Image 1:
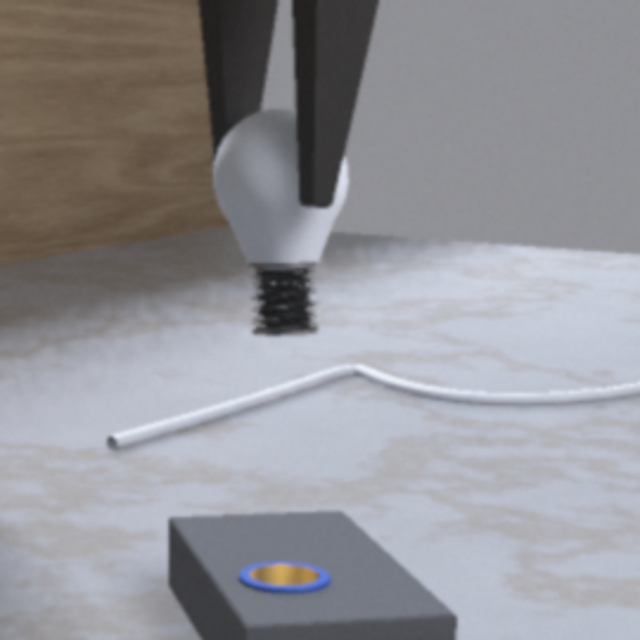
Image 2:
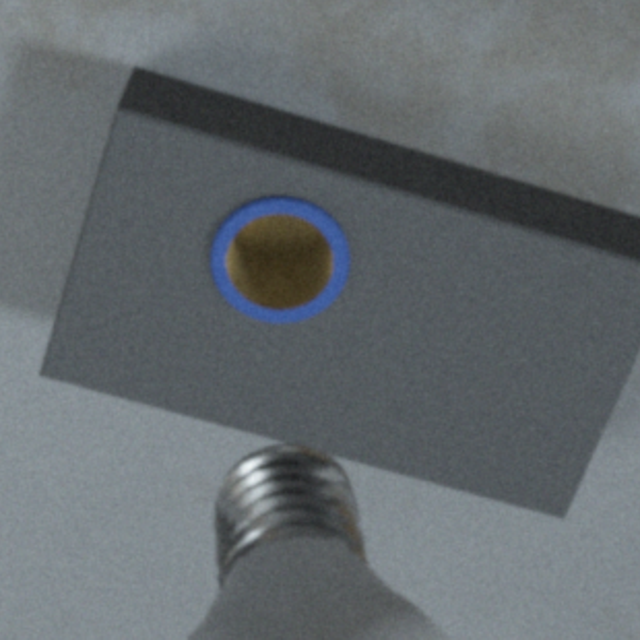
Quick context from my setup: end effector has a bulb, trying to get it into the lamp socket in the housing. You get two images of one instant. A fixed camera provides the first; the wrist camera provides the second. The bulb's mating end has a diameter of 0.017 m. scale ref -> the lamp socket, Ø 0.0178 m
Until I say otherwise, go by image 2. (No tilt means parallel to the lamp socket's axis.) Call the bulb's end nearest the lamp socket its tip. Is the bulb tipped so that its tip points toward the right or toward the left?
Its tip points toward the left.
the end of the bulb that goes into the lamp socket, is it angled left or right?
left
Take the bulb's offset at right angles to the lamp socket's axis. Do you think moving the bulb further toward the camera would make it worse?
Yes
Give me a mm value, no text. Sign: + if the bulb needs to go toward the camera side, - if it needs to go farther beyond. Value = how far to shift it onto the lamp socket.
-0.7
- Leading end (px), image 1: (285, 333)
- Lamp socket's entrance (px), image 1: (284, 574)
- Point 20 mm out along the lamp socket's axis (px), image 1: (287, 497)
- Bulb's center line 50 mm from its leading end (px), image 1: (279, 119)
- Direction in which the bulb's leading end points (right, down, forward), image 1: [0.03, 0.98, 0.20]
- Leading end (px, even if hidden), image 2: (284, 500)
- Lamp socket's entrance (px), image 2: (279, 262)
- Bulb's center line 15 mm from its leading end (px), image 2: (295, 591)
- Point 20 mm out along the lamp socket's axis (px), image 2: (276, 326)
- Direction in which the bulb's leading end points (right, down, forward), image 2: [-0.11, -0.29, 0.95]
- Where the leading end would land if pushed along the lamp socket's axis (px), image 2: (293, 259)
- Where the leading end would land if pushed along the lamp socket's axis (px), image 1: (278, 572)
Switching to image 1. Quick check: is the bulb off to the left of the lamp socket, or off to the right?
It's off to the left.
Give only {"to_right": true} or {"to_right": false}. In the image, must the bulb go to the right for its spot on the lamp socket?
{"to_right": true}
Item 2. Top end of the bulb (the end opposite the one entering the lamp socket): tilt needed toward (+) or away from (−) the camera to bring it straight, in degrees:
5.3°
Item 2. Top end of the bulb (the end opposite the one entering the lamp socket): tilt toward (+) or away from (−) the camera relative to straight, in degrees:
-5.3°
